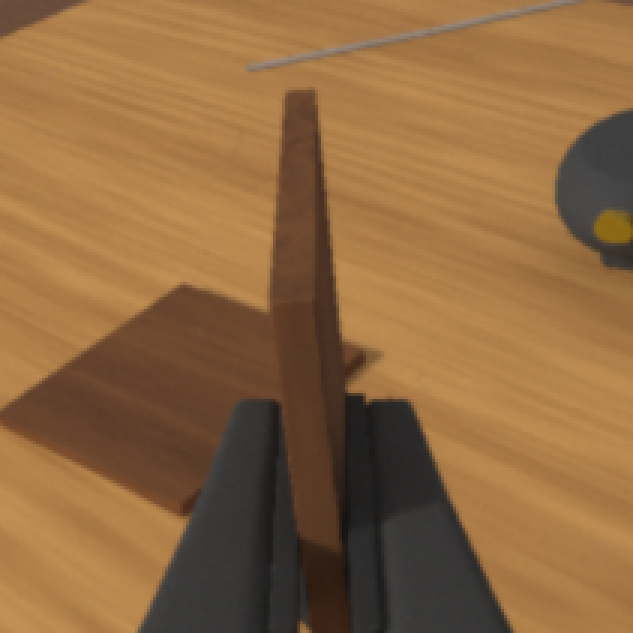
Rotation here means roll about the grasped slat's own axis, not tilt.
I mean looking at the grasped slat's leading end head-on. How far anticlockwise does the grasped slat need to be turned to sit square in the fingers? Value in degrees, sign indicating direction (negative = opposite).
5
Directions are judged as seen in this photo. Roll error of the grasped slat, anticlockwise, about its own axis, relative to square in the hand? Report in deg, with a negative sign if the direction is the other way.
5
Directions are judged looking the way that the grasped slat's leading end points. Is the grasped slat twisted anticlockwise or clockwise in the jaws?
Anticlockwise
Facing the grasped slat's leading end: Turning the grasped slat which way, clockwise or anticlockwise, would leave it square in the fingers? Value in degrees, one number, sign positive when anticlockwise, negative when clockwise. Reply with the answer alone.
5
